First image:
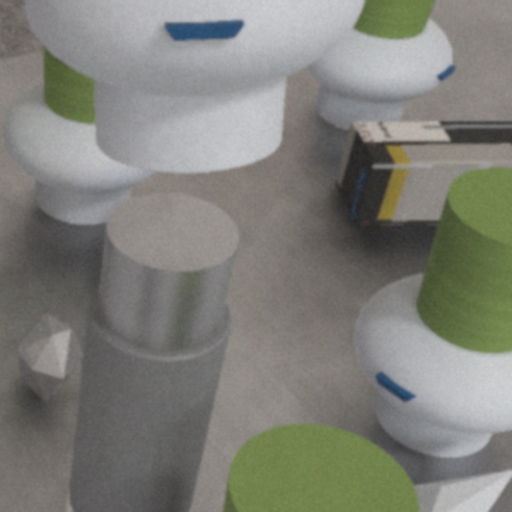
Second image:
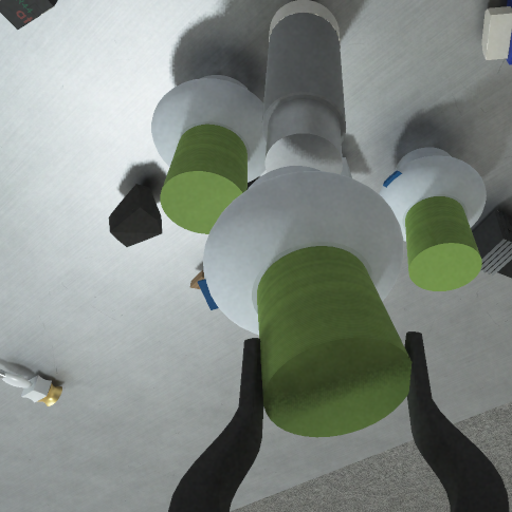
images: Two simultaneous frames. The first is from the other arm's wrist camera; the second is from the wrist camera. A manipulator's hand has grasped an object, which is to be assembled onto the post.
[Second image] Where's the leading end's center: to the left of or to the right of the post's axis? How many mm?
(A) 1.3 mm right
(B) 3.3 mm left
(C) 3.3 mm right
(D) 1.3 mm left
B
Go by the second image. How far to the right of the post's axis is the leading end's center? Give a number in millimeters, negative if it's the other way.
-3.3
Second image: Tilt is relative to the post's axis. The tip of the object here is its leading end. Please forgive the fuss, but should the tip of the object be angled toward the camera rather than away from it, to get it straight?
Yes
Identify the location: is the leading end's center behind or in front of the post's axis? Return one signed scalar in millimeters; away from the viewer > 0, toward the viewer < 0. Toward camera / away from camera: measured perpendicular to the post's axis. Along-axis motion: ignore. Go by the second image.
0.4
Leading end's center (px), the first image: (187, 138)
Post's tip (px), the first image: (172, 230)
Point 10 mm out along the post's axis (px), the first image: (179, 185)
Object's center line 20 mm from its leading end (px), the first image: (190, 20)
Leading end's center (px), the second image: (292, 211)
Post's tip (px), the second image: (304, 165)
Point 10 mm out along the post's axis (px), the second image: (303, 185)
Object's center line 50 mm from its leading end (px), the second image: (324, 329)
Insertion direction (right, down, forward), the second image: [-0.05, -0.75, 0.66]
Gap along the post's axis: 21.6 mm
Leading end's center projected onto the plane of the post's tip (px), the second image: (293, 166)
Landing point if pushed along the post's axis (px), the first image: (171, 240)
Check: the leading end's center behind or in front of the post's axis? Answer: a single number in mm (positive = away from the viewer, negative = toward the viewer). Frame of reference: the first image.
-3.3
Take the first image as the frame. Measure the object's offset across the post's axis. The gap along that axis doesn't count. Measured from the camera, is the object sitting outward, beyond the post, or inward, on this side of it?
Inward
